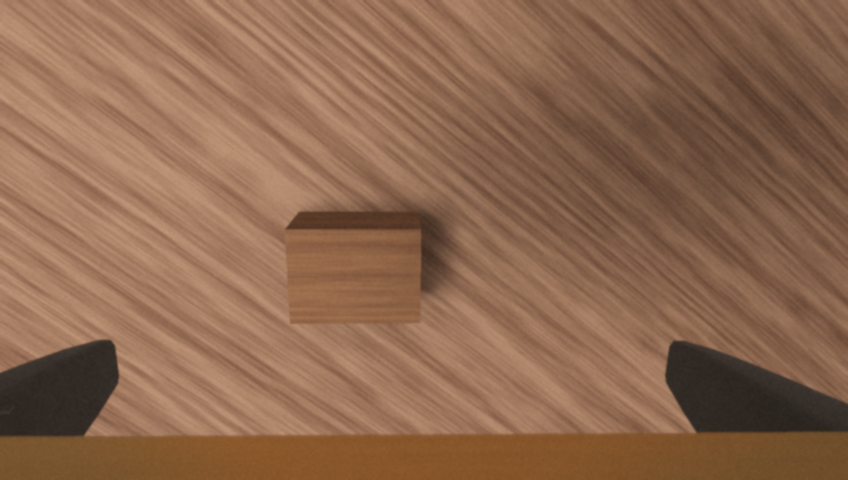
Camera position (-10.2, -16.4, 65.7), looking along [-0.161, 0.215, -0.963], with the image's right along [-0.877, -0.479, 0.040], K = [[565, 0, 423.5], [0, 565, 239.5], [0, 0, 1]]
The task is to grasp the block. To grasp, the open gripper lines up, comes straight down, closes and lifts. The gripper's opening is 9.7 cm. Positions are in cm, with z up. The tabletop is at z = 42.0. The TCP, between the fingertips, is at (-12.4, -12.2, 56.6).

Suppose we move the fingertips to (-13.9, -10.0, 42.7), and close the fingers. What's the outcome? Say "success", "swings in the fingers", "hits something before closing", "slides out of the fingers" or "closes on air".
success
